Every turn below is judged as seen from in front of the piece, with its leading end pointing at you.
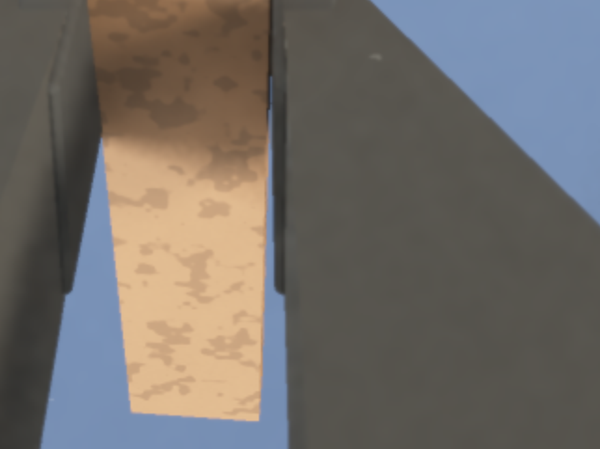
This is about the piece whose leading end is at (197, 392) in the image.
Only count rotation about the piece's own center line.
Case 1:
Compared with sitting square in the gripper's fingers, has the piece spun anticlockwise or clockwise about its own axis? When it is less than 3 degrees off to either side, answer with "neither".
anticlockwise
